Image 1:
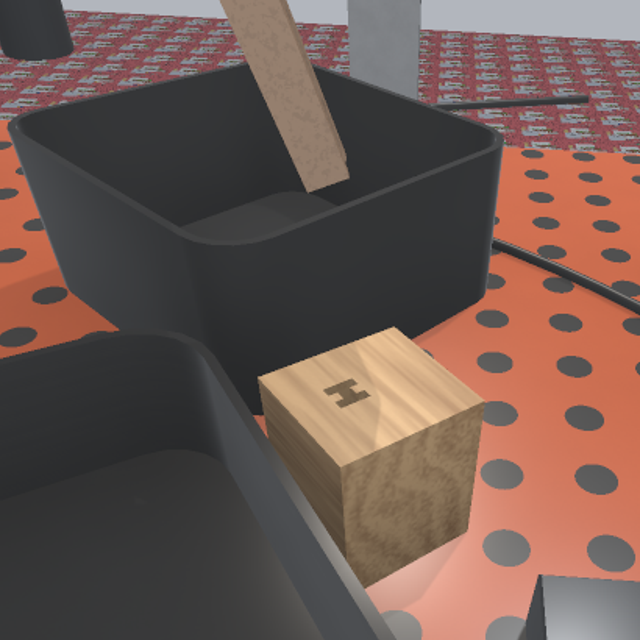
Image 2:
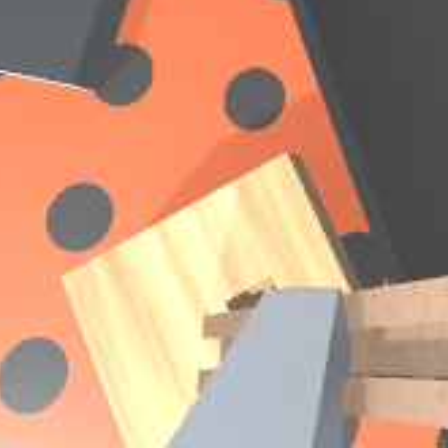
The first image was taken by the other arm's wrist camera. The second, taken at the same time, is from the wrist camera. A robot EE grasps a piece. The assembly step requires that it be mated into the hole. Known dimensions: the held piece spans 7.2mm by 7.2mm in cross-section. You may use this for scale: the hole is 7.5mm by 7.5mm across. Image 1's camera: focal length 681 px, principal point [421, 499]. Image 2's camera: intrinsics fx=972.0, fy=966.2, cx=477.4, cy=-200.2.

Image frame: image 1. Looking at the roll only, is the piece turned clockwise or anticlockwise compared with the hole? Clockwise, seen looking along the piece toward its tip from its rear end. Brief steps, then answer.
Across its tip, its midline runs from [306, 180] to [347, 165]
Matched to the hole, that would run from [309, 185] to [344, 160]
So it's rolled about 29° clockwise
Answer: Clockwise
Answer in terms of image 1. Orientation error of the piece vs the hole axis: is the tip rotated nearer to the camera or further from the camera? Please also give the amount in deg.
Further, 9°
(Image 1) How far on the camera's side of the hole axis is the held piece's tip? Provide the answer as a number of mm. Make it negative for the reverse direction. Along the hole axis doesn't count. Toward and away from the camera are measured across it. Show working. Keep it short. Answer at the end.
Tip at [326, 173], hole at [346, 392]
Gap along the axis ≈ 46.6 mm
Pushed straight in, it lands at [340, 399]
Its miss has a component of 6.0 px nearer to the camera
Scale that way ≈ 2.93 px/mm
Offset = 6.0 / 2.93 = 2.0 mm
Answer: 2.0
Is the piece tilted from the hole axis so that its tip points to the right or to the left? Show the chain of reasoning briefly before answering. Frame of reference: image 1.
Tip at [326, 173]
20 mm back along its center line: [272, 43]
If it were straight, that would be at [317, 27]
The difference has a component of 46.3 px to the left
At about 7.22 px/mm, that's 46.3 / 7.22 = 6.4 mm
Its rear end leans asin(6.4 / 20) = 19° that way, so its tip points to the right
Answer: Right
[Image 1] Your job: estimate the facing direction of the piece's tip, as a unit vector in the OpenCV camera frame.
[0.27, 0.51, 0.82]
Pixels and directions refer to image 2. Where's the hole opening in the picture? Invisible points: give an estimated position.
[258, 312]
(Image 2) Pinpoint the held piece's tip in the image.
[234, 352]
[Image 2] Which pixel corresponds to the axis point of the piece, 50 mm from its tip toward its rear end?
[412, 349]
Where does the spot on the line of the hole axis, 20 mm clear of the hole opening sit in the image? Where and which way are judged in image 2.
[245, 334]
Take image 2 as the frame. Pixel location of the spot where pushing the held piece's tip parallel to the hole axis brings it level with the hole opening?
[269, 297]
